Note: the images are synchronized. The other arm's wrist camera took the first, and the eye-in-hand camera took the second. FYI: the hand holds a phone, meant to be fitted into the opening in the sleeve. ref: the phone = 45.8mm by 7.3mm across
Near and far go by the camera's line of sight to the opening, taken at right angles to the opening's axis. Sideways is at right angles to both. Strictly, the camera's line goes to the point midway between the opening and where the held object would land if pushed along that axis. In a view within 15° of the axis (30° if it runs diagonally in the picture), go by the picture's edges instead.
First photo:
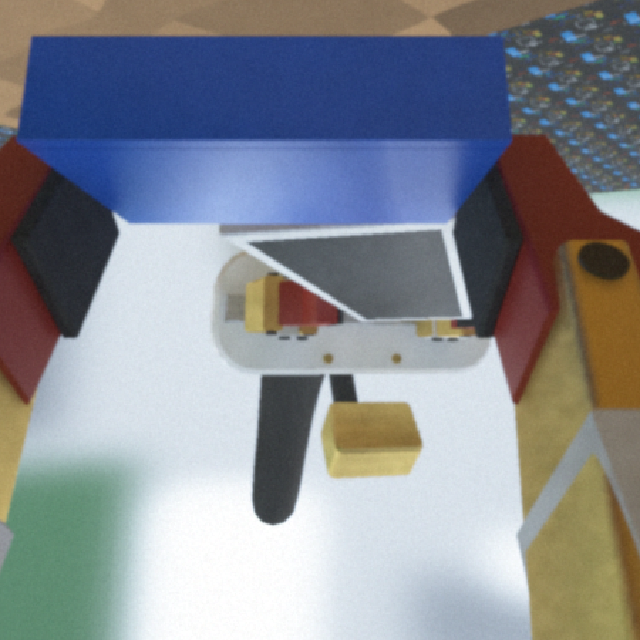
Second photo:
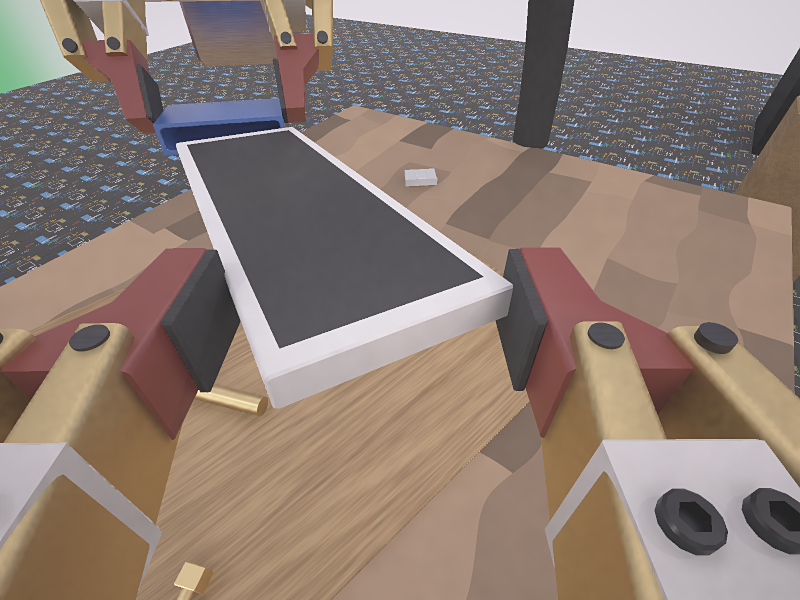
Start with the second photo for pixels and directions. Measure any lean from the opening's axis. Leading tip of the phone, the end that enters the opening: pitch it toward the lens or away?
Toward the lens
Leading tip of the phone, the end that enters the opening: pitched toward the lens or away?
Away
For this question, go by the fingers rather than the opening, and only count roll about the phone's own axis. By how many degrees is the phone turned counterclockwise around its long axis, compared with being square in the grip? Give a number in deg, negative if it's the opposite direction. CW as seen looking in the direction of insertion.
+1
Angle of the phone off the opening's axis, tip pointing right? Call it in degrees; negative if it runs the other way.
-12
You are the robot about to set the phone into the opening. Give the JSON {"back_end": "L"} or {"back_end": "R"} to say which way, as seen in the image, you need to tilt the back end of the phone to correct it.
{"back_end": "L"}
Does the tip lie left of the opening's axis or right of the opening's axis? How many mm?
right, 6.5 mm
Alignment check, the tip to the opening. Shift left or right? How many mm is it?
left, 6.5 mm
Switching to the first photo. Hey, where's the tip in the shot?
(332, 209)
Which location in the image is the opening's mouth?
(288, 187)
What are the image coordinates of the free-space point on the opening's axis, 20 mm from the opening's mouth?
(296, 219)
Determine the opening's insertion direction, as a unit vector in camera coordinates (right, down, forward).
[0.00, -0.24, -0.97]
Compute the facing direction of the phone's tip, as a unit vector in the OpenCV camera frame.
[-0.25, -0.27, -0.93]
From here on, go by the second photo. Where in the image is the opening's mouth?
(223, 135)
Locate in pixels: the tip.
(239, 143)
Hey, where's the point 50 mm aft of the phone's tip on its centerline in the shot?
(272, 181)
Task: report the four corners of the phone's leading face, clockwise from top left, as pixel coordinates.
(176, 144), (292, 127), (295, 143), (182, 161)
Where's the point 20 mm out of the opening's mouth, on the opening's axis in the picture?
(219, 150)
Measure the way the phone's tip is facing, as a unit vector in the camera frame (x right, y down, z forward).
[-0.49, -0.53, 0.69]
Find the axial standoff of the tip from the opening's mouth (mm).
13.1 mm
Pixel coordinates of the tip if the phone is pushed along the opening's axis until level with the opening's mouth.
(241, 134)
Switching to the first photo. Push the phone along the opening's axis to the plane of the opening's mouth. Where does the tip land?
(333, 187)
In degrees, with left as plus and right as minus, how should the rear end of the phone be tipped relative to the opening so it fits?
+14°
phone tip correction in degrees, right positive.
14
